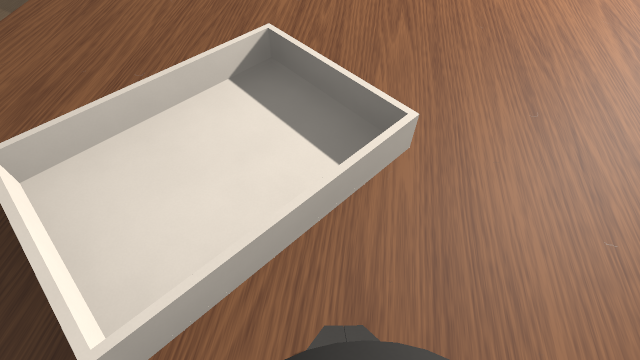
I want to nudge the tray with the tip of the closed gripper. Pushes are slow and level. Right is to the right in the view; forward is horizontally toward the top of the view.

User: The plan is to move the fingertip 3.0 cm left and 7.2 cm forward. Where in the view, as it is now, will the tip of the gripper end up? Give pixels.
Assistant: (276, 181)

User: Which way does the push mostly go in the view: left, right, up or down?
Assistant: up

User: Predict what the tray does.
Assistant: It slides, and turns counterclockwise by about 10° (seen from above).
